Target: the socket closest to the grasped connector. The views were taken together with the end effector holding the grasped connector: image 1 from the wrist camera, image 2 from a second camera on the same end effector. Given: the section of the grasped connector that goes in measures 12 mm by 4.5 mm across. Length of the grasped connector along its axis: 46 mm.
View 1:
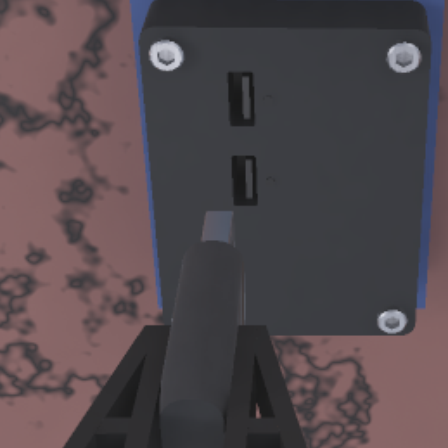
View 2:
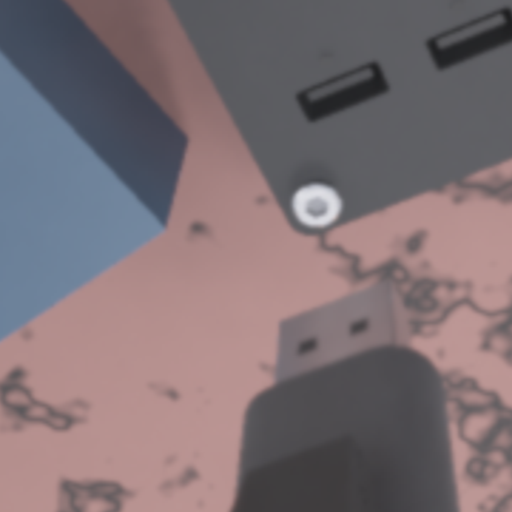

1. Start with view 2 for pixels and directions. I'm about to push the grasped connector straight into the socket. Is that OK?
Yes. It's lined up and straight, so guide it straight in.

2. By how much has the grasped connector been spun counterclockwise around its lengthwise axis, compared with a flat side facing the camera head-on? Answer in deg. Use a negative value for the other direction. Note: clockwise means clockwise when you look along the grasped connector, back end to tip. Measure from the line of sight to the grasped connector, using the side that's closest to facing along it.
24.0
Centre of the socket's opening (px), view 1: (241, 99)
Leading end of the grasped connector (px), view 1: (221, 240)
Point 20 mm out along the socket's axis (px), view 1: (234, 150)
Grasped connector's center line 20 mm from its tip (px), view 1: (210, 318)
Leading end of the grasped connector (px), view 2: (343, 316)
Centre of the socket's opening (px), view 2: (342, 92)
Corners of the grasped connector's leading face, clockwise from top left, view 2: (277, 319), (390, 277), (408, 312), (297, 354)
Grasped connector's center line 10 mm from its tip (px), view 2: (343, 386)
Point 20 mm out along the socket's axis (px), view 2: (343, 165)
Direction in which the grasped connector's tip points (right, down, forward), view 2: [0.00, -0.34, 0.94]
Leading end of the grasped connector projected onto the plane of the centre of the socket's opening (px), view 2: (341, 92)
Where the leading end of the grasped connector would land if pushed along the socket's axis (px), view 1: (241, 98)
